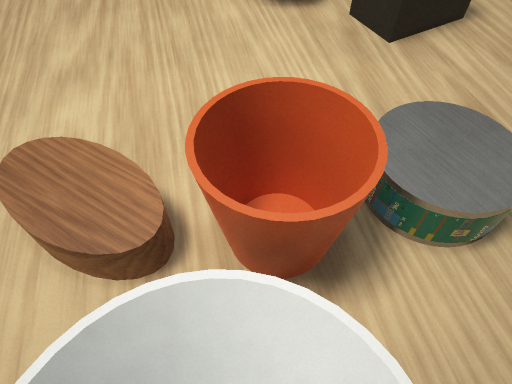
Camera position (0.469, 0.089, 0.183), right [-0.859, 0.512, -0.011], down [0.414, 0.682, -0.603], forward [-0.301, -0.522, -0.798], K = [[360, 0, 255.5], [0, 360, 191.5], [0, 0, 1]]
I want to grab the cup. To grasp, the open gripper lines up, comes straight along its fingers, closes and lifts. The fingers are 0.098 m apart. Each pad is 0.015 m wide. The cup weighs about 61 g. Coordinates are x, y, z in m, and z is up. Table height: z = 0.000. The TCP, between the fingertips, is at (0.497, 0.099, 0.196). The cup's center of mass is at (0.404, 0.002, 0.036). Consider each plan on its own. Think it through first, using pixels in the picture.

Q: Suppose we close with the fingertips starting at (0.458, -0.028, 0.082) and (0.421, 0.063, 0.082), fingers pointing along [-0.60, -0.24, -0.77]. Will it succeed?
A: Open fingertips: (133, 132) and (351, 266)
Their height above the table: 0.082 m
Way in: clear.
Between the pads: nothing. They close 0.002 m short of it.
Answer: No

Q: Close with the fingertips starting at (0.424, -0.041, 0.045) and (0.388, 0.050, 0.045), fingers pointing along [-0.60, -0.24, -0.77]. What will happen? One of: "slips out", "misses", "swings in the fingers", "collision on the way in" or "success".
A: Open fingertips: (205, 145) and (374, 244)
Their height above the table: 0.045 m
Way in: clear.
The fingers overlap it by 0.048 m from their tips.
Width at the pads: 0.075 m
Once gripped, the pads press on it about 15° from head-on.
Weight: about 61 g
Center of mass: (280, 196)
The pads can hold that.
Answer: success
